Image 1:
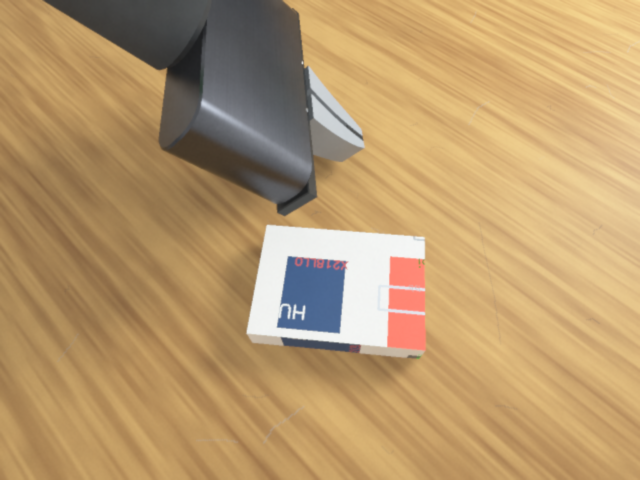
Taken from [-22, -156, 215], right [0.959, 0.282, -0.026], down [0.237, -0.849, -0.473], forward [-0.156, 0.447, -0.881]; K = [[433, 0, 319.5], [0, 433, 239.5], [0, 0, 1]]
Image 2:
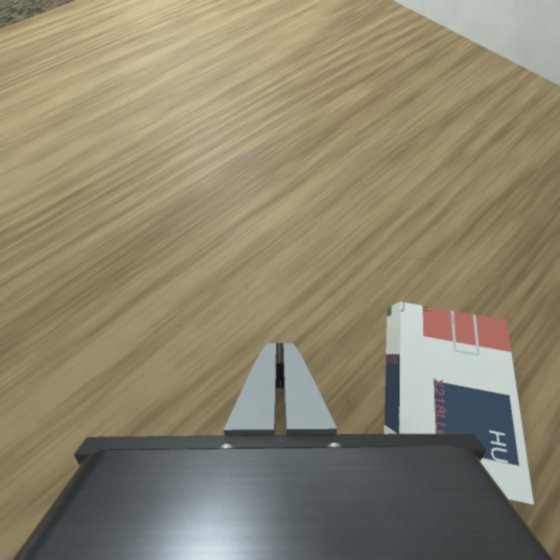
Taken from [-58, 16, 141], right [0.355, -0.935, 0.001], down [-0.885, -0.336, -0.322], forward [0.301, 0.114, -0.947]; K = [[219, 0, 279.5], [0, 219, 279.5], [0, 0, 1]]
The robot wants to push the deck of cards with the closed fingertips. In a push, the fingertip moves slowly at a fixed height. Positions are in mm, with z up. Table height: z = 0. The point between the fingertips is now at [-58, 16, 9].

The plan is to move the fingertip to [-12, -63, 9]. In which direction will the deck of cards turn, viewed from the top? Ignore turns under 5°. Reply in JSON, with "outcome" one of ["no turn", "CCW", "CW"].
{"outcome": "CW"}

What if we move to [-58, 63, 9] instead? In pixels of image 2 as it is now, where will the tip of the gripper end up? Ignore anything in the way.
[205, 325]
